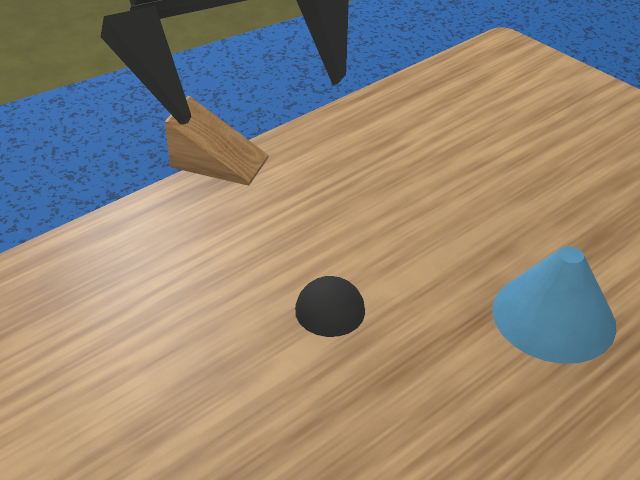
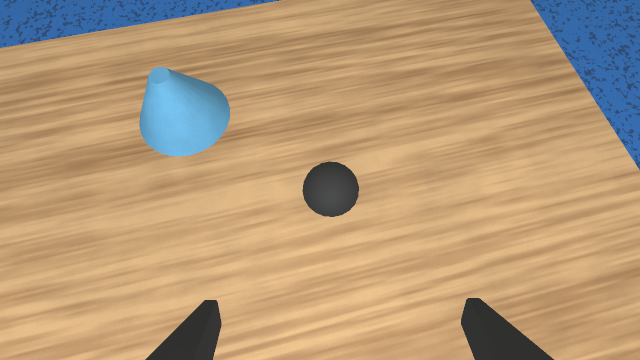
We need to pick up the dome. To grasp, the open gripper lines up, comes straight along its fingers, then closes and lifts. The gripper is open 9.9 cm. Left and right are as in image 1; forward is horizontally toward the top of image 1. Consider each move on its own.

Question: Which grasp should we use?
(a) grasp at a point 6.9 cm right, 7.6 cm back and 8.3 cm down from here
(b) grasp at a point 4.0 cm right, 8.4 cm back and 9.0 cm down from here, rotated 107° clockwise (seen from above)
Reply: (b)
